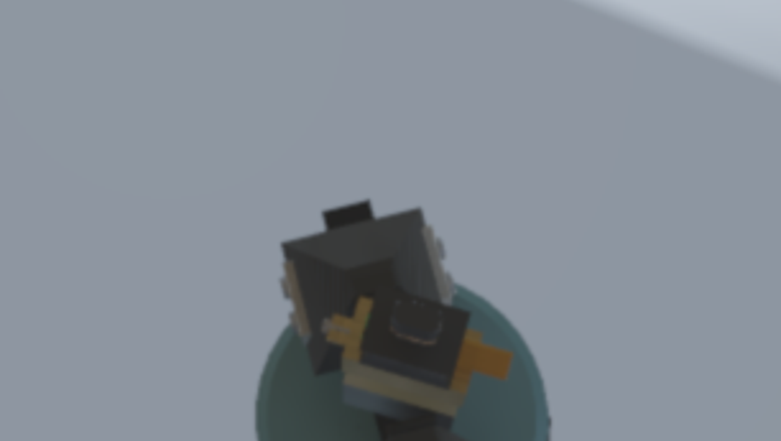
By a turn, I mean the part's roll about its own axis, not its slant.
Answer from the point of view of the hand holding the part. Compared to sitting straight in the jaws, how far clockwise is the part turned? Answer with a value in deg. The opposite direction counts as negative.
-30.8
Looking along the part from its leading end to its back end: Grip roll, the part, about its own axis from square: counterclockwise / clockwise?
Clockwise
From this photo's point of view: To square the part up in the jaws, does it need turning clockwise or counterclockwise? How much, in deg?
30.8 degrees counterclockwise
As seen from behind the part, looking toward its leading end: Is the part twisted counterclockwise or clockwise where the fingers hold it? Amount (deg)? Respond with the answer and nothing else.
30.8 degrees counterclockwise
